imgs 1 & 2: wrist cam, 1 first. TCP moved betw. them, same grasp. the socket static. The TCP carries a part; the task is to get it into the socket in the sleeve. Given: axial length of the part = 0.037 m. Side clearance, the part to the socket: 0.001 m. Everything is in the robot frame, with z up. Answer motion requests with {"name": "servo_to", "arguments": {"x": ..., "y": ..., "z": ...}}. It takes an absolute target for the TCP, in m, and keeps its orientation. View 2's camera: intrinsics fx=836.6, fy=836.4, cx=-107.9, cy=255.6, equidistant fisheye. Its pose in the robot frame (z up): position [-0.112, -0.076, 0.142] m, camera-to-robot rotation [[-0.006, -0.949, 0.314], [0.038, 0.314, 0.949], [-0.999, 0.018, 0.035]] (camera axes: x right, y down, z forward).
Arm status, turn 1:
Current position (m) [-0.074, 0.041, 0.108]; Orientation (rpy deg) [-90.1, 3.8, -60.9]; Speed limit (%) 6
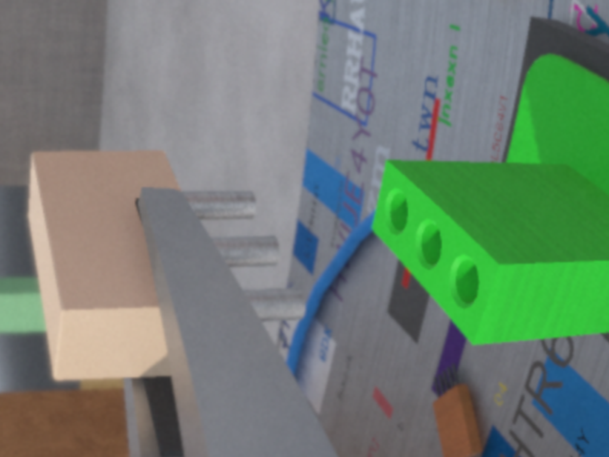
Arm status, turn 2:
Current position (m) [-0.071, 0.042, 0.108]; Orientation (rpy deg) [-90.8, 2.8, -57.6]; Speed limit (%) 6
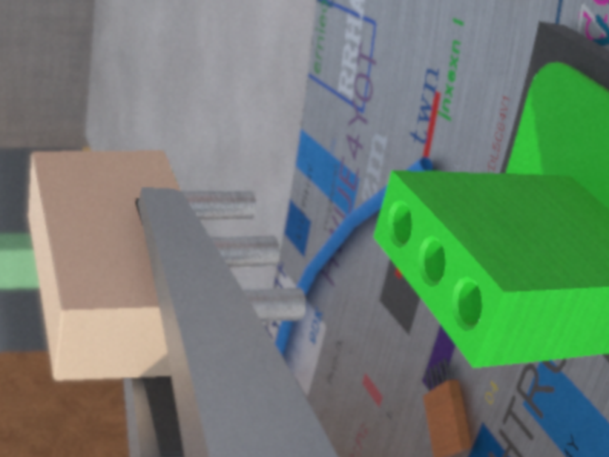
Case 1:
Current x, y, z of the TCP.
[-0.071, 0.042, 0.108]
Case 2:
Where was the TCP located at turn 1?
[-0.074, 0.041, 0.108]
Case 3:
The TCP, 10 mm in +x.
{"name": "servo_to", "arguments": {"x": -0.061, "y": 0.042, "z": 0.108}}
